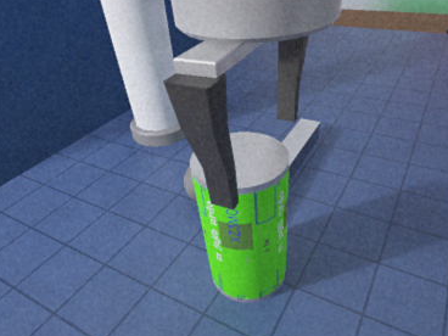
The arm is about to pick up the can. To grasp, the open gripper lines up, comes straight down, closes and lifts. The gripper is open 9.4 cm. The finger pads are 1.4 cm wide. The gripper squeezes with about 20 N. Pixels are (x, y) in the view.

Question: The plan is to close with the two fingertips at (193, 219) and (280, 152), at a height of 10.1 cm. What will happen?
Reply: It's held firmly, and lifts cleanly.
